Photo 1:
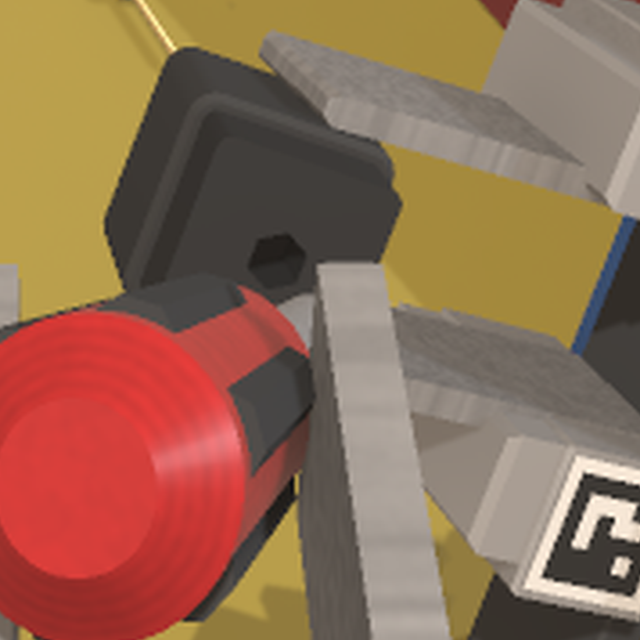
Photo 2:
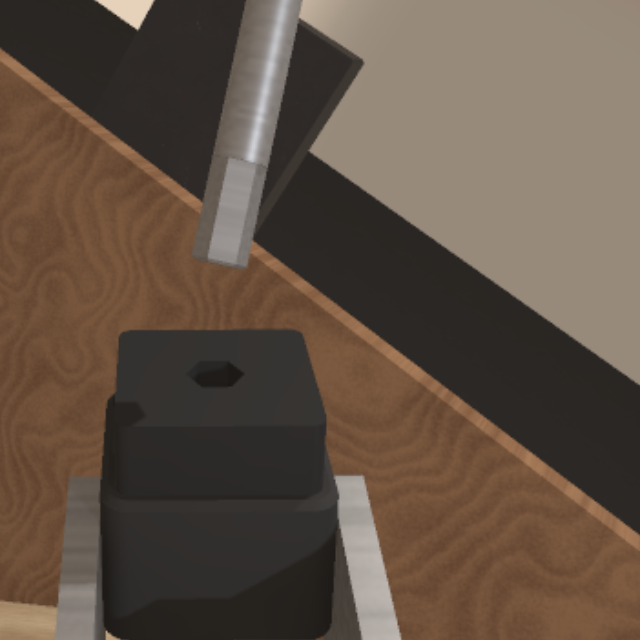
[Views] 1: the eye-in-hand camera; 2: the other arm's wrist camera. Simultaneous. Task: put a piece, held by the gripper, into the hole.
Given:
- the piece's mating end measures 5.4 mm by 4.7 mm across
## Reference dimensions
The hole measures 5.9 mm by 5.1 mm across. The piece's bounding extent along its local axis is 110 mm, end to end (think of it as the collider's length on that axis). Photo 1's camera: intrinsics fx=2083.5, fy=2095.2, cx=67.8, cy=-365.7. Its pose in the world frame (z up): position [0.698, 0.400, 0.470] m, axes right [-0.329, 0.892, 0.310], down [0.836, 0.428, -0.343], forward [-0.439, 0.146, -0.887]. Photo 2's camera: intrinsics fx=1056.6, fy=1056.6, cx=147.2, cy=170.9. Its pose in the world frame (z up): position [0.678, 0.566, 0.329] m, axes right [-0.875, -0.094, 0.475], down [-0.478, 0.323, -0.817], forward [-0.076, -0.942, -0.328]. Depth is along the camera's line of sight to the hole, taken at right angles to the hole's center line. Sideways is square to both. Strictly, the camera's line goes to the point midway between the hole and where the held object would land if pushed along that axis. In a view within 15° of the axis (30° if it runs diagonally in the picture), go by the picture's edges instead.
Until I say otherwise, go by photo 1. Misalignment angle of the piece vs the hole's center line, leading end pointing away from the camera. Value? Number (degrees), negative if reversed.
27

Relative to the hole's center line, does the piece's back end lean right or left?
left

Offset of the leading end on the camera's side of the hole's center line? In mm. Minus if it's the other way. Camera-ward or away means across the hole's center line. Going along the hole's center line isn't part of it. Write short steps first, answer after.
Photo 1: leading end at (319, 321), hole at (277, 261)
Photo 2: leading end at (218, 264), hole at (215, 373)
Let g be the gap along the axis, d the offset away from photo 1's camera, and s the offset to the right in photo 1
s ≈ 0.8 mm
In photo 1 it looks 6.1 mm out along the axis: 0.43 g + 0.9 d = 6.1
In photo 2 it looks 10.3 mm out along the axis: 0.87 g - 0.39 d - 0.3 s = 10.3
Solving: g = 12.5 mm, d = 0.8 mm
Answer: -0.8

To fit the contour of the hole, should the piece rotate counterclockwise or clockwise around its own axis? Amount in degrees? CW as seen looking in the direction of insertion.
1 degree counterclockwise
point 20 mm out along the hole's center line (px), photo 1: (326, 356)
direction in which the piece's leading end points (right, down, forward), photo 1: [0.20, 0.25, 0.95]
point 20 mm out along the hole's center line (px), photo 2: (217, 186)
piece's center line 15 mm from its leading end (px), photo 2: (250, 112)
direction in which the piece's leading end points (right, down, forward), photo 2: [-0.21, 0.97, -0.10]
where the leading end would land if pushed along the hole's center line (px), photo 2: (216, 379)
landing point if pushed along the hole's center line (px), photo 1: (288, 264)
